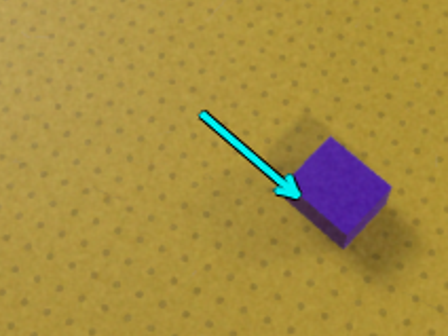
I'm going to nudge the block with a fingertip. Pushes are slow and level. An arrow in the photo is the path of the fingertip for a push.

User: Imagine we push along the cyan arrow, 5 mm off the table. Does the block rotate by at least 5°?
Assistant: Yes
